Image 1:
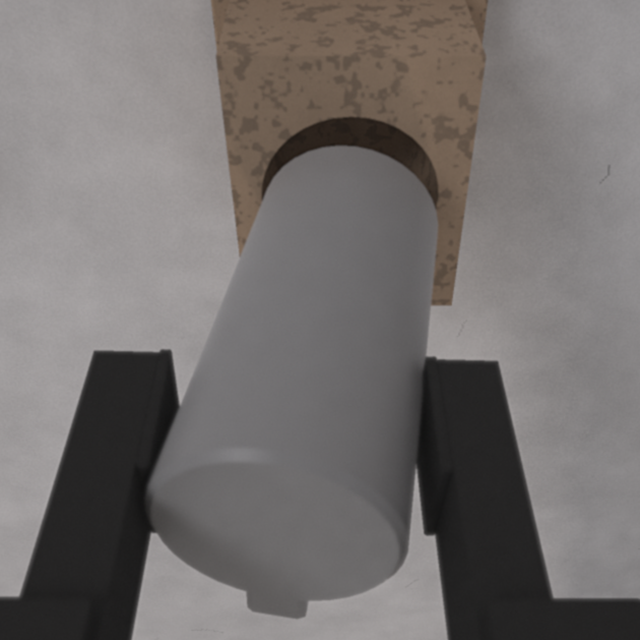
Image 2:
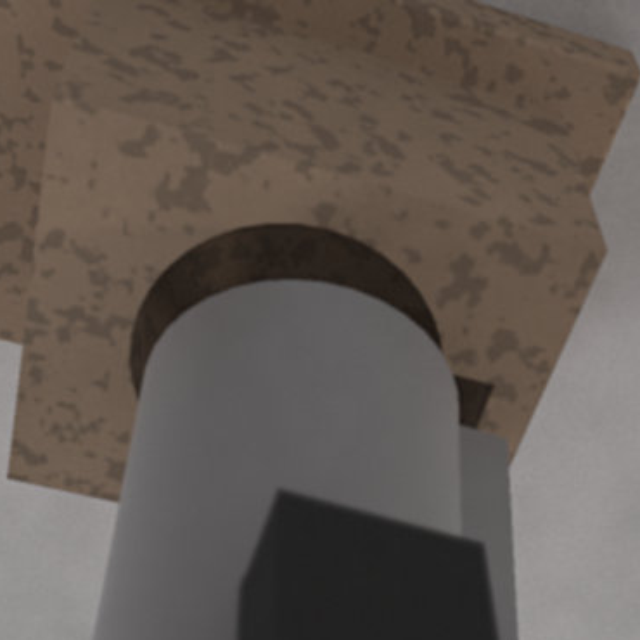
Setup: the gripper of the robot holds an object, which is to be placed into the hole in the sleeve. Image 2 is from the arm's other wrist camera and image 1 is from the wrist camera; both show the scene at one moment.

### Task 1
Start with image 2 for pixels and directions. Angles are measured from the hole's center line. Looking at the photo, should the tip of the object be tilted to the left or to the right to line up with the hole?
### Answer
To the left.
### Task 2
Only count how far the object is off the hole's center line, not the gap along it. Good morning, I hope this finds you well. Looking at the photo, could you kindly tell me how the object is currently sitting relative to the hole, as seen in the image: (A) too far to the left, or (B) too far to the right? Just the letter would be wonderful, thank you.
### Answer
B
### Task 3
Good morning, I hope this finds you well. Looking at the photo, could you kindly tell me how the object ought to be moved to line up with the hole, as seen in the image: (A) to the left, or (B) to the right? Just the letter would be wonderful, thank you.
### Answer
A
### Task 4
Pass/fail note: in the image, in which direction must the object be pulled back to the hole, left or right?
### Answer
Left
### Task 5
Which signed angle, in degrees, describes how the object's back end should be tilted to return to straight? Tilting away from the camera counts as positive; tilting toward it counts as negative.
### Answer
-9°
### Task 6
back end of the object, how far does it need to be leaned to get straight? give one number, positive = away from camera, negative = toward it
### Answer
-9°
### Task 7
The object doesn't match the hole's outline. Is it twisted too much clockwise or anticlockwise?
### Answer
clockwise
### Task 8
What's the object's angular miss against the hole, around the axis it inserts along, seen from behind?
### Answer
3 degrees clockwise
